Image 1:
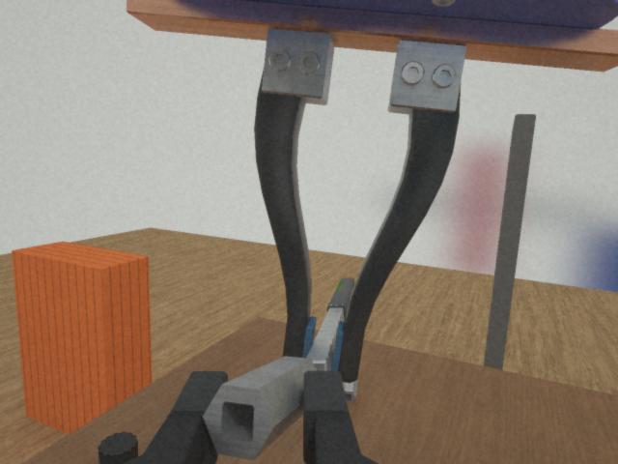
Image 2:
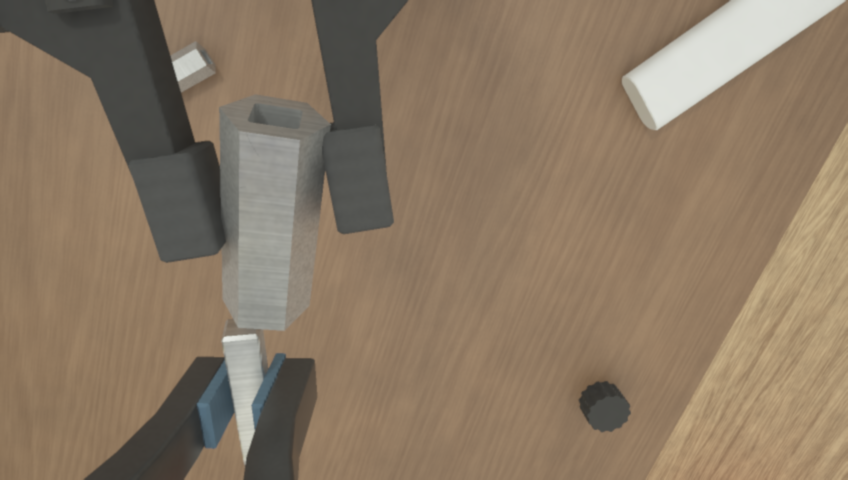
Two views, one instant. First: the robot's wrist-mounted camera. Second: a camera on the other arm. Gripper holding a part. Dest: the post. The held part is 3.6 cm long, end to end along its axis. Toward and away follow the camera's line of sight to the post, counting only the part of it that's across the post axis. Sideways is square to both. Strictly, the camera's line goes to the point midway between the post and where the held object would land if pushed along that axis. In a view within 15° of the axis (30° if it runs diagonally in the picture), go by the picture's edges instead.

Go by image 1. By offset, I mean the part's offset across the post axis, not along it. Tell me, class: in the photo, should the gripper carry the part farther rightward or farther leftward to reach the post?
It should carry it farther rightward.
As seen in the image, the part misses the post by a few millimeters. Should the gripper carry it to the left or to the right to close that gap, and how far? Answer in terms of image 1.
To the right, 3.6 mm
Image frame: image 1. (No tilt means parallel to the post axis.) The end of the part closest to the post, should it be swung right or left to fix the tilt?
It should be swung left.
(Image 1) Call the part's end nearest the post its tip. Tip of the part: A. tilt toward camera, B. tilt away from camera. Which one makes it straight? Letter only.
A
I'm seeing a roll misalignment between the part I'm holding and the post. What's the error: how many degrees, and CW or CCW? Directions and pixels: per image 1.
4.2° CW
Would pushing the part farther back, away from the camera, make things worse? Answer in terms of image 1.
Yes
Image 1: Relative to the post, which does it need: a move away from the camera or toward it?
toward
